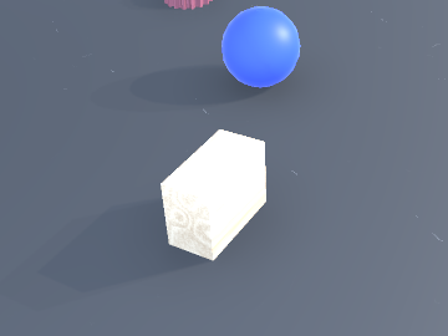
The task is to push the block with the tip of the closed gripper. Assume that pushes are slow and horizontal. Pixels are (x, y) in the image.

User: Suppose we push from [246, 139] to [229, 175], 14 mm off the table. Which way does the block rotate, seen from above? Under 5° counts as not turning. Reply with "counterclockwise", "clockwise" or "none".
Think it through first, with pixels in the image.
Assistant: In the image, it goes mostly down.
The center of mass is at [216, 193]. Projected to the push's height, it's at [217, 200].
The push's line passes through the center of mass.
Pushing down, through the center of mass, slides it with almost no turn.
Answer: none
